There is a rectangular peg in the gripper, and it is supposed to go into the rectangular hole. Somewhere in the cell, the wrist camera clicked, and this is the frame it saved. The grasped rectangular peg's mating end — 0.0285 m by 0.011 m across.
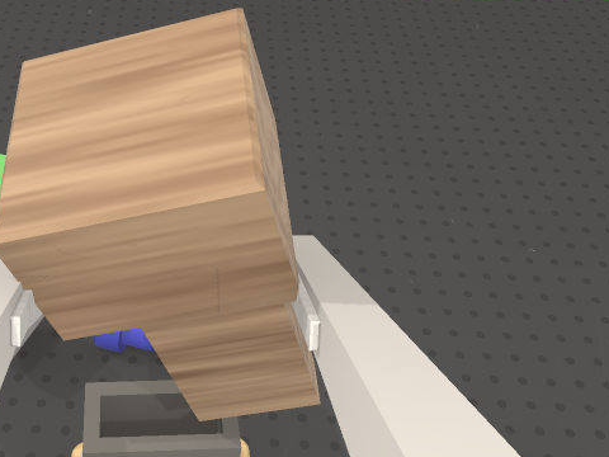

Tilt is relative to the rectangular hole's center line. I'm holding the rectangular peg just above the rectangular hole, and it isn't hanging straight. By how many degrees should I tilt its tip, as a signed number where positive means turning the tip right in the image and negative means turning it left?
-17°

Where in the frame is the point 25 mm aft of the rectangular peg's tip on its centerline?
x=233, y=341

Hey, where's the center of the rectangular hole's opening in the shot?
x=160, y=414

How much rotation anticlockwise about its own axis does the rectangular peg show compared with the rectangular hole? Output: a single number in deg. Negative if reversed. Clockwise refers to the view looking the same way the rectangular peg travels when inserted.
-3

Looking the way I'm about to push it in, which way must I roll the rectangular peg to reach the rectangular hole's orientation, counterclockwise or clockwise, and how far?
Counterclockwise, 3°.

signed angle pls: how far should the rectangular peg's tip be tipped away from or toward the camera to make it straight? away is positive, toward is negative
-10°

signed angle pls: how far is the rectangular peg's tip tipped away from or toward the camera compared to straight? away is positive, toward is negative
+10°

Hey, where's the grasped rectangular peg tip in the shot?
x=257, y=392

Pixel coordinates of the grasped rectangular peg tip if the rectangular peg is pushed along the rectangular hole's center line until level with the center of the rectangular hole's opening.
x=256, y=404

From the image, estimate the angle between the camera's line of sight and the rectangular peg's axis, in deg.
28

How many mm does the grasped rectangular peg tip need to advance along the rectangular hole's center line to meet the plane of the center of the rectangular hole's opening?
4.7 mm

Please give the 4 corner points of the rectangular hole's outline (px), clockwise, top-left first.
x=100, y=395, x=218, y=391, x=223, y=433, x=99, y=437

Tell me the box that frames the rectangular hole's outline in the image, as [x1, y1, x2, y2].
[99, 391, 223, 437]

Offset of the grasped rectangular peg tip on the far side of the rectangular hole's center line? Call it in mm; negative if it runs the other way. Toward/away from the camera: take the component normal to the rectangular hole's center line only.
+5.2

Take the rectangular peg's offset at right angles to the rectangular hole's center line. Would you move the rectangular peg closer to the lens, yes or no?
Yes
